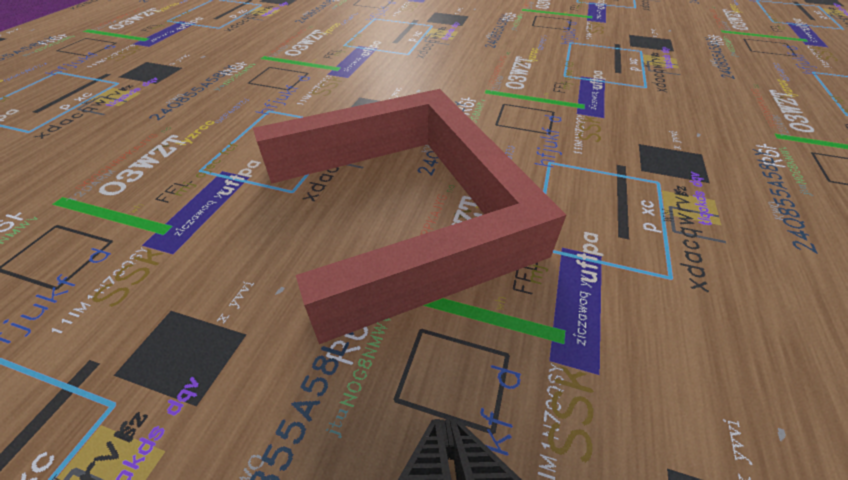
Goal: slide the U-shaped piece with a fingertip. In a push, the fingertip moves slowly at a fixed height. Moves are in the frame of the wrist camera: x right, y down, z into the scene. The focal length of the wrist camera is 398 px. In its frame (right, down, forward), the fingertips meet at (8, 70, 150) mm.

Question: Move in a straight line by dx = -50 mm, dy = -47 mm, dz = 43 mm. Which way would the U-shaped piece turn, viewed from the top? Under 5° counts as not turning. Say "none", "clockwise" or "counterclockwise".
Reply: clockwise
